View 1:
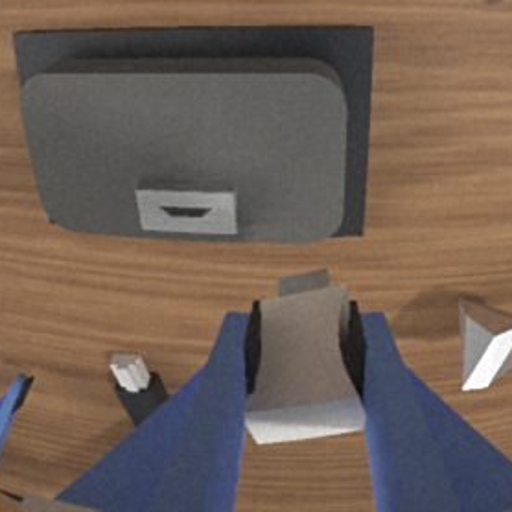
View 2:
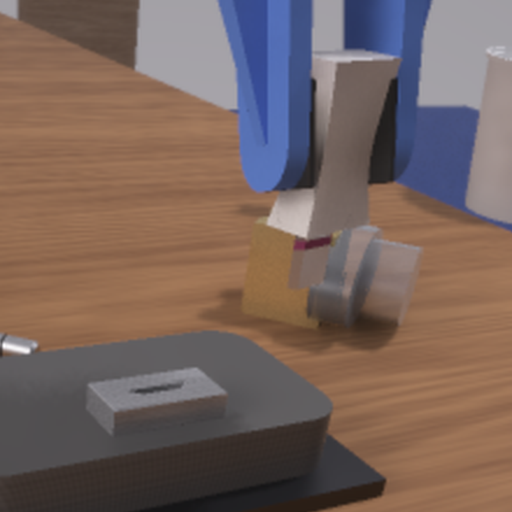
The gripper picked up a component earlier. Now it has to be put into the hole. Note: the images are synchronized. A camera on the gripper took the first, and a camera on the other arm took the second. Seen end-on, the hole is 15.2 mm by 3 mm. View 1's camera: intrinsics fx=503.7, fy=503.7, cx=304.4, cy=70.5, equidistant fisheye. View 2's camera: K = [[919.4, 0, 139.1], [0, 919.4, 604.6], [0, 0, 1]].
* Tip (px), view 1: (304, 275)
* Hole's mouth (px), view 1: (185, 213)
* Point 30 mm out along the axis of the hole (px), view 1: (159, 285)
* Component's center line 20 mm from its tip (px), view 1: (304, 335)
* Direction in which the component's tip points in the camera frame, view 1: [-0.01, -0.28, 0.96]
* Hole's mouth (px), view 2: (158, 387)
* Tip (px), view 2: (307, 285)
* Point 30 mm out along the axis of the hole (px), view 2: (171, 244)
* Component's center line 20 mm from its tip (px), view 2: (325, 184)
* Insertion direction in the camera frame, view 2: [-0.07, 0.78, 0.62]
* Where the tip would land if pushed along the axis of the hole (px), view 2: (290, 375)
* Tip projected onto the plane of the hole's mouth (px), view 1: (303, 227)
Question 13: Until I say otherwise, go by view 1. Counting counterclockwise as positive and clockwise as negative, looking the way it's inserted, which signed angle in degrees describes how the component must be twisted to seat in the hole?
-15°
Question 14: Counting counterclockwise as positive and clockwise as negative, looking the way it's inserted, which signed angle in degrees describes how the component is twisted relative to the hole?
15°
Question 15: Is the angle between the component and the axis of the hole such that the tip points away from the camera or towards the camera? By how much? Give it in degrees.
1 degree away
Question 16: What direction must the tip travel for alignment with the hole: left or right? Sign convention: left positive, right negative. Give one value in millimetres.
+31.9
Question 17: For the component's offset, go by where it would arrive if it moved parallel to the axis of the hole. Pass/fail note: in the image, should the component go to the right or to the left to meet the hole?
To the left
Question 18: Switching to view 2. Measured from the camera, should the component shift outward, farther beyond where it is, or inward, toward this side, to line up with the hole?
Inward
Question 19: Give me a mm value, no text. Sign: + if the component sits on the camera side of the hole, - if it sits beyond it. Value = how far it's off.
-14.9
